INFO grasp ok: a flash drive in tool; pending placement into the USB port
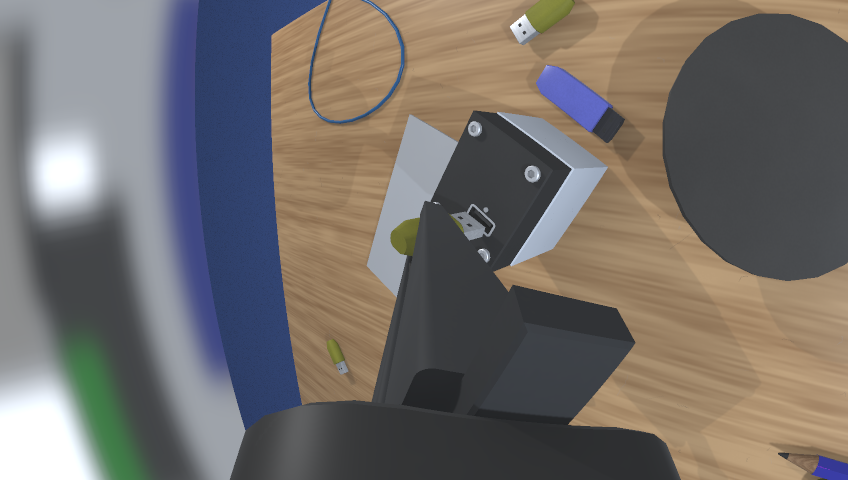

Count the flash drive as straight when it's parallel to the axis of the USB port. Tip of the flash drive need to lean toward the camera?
No

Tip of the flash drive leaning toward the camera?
Yes

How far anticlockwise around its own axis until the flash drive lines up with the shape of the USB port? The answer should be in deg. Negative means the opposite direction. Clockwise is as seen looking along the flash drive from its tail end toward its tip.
-8

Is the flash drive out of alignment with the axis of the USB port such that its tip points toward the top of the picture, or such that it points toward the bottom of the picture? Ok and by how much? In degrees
0°

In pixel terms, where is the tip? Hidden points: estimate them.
[473, 224]

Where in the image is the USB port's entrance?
[480, 220]

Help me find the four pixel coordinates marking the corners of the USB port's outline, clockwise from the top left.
[472, 205], [493, 225], [488, 234], [467, 215]

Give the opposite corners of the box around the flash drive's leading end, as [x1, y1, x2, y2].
[462, 211, 485, 237]

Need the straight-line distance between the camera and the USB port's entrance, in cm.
15.9 cm

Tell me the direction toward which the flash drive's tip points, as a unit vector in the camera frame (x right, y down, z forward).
[0.77, -0.19, 0.61]

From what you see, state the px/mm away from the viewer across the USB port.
2.0

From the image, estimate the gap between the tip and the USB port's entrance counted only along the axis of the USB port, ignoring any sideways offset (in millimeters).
4.9

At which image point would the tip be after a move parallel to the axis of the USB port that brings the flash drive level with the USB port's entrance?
[481, 222]

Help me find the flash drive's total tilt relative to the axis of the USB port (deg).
6
